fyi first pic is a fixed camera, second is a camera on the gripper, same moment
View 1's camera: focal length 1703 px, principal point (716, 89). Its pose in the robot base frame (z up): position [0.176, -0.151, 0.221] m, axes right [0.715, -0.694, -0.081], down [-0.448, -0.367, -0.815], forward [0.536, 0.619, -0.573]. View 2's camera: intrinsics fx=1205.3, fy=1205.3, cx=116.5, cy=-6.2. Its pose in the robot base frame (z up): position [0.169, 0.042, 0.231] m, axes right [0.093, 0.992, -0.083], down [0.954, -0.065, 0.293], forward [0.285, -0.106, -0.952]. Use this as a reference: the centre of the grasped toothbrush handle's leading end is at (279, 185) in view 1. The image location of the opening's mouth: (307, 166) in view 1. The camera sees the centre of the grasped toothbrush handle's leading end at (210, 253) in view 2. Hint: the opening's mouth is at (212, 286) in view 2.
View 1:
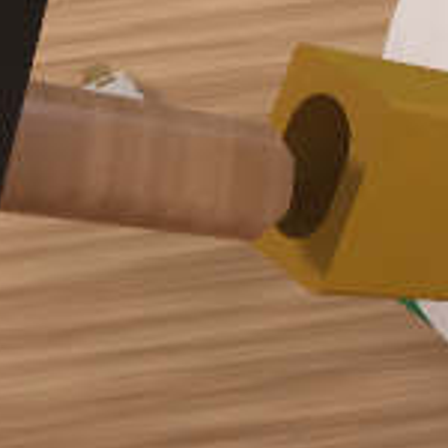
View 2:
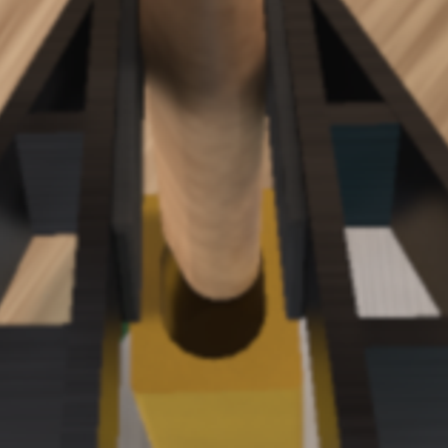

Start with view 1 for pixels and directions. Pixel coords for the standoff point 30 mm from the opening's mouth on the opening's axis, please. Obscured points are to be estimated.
(119, 142)
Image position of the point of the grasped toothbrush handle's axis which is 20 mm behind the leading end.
(153, 166)
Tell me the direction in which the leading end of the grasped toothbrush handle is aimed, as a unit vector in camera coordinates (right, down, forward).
[0.64, 0.17, 0.75]
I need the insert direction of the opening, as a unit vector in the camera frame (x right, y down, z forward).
[0.62, 0.14, 0.77]
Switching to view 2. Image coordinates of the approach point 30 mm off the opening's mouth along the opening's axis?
(197, 191)
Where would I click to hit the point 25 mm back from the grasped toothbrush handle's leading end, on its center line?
(207, 175)
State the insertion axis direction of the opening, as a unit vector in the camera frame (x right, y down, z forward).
[0.12, 0.58, 0.80]
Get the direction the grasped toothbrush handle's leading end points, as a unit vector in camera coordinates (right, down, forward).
[0.08, 0.57, 0.82]
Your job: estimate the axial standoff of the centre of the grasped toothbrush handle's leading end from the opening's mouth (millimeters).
3.5
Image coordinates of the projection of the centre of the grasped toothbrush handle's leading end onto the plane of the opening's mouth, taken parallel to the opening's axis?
(212, 263)
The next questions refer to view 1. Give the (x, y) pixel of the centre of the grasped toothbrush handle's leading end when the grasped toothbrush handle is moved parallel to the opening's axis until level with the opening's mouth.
(299, 187)
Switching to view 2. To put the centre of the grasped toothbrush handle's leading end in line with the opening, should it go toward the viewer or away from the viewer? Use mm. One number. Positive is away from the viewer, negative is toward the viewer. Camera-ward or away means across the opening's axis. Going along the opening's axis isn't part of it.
-3.4
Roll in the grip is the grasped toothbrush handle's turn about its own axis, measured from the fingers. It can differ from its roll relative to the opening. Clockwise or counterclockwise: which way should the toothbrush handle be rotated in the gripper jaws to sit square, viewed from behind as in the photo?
Clockwise
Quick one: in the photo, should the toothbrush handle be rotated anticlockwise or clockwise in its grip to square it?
It should be rotated clockwise in its grip.
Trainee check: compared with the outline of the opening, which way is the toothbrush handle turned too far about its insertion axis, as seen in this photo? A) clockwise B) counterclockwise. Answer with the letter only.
B
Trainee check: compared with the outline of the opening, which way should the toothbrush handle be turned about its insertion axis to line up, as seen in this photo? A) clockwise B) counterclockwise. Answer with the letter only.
A
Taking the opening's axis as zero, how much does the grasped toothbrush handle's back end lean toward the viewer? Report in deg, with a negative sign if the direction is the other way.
+1
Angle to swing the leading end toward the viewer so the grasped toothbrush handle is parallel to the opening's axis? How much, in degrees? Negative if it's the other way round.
+1
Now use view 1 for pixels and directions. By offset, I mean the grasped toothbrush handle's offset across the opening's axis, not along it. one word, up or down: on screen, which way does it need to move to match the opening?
up
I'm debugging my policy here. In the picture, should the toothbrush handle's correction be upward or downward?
Upward
